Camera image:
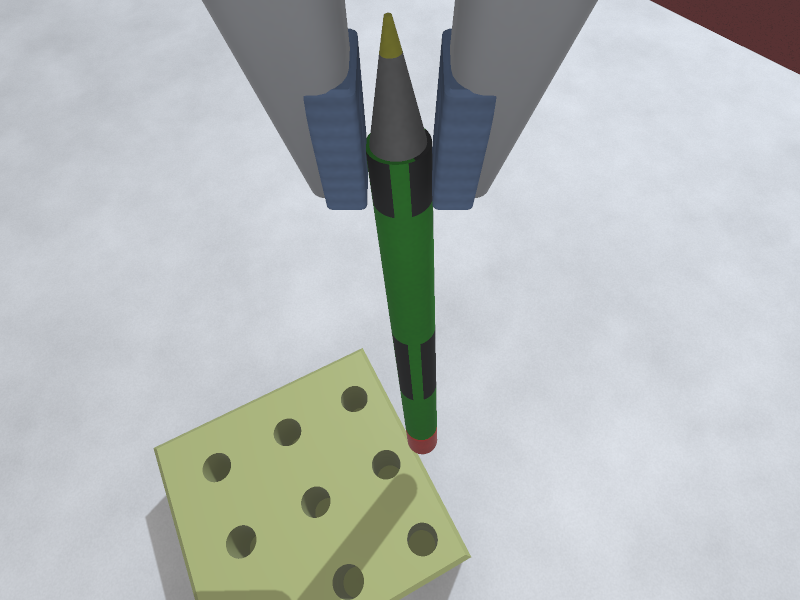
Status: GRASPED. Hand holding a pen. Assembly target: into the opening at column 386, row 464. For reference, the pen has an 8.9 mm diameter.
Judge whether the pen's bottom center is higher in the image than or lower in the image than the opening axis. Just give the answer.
Higher
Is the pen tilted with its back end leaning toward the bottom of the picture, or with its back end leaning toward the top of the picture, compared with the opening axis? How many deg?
7° up
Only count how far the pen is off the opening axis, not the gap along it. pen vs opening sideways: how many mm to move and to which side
11.9 mm, left
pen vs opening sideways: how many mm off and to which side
11.9 mm, right
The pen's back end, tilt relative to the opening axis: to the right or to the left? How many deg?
2° left
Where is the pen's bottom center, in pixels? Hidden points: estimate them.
[422, 440]
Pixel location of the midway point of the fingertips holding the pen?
[399, 183]
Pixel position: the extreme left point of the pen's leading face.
[411, 441]
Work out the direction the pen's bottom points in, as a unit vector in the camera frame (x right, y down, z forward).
[0.06, 0.59, 0.81]
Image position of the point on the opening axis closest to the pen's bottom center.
[382, 451]
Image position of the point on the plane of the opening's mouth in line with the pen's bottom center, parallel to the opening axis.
[422, 454]
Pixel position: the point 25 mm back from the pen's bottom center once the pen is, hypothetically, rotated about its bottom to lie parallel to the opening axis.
[423, 417]
